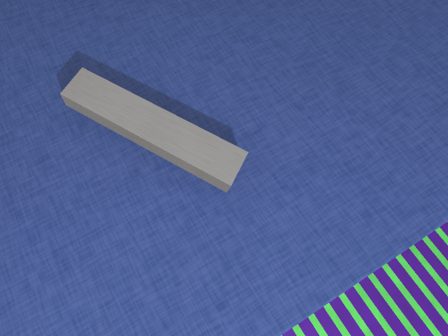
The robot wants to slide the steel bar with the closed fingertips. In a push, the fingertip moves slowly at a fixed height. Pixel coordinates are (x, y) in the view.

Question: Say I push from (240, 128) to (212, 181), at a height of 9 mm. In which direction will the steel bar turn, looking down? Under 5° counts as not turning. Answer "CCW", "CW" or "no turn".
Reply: CW
